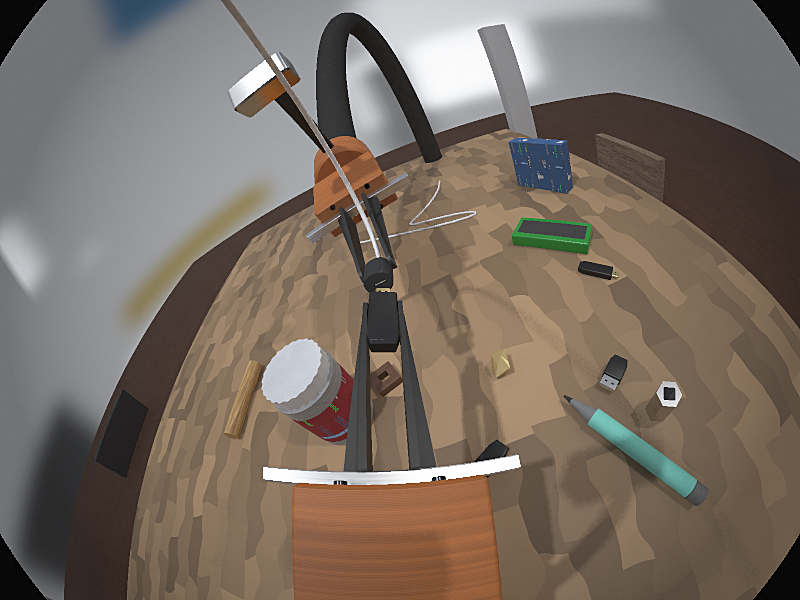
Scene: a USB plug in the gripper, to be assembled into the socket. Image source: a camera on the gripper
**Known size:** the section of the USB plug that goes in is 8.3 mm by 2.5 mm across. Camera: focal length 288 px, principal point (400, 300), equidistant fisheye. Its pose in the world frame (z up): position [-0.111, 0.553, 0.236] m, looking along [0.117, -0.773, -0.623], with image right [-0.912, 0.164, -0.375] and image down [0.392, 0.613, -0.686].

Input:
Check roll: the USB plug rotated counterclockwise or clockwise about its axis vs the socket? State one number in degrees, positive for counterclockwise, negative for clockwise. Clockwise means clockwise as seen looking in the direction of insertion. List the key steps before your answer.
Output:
Across its tip, its midline runs from (375, 289) to (390, 289)
Matched to the socket, that would run from (376, 292) to (389, 286)
So it's rolled about 30° clockwise
Answer: -30
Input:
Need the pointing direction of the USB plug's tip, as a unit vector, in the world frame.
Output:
[-0.10, -0.99, -0.07]
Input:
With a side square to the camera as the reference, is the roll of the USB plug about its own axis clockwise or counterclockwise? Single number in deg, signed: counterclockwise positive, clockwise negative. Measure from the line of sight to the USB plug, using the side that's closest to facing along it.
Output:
-1
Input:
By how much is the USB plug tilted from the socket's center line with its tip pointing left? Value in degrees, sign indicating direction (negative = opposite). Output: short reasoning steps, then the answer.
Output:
Tip at (383, 289)
30 mm back along its center line: (383, 325)
If it were straight, that would be at (383, 325)
The difference has a component of 0.4 px left
At about 2.08 px/mm, that's 0.4 / 2.08 = 0.2 mm
Its tail end leans asin(0.2 / 30) = 0° that way
Answer: 0
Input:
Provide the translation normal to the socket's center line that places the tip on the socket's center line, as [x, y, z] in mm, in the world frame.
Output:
[1.9, -0.1, -0.6]
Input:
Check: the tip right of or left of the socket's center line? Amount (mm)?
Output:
right, 1.4 mm
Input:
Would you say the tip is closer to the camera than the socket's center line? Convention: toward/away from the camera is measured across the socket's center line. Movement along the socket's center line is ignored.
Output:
yes
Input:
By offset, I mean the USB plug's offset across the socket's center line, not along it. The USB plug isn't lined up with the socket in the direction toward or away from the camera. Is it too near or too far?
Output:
Too near
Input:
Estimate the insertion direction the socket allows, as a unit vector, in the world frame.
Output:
[-0.09, -0.99, -0.07]
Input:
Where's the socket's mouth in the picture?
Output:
(380, 283)
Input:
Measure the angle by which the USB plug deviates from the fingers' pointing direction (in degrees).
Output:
13°
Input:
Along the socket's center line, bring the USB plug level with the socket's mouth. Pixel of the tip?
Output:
(382, 281)
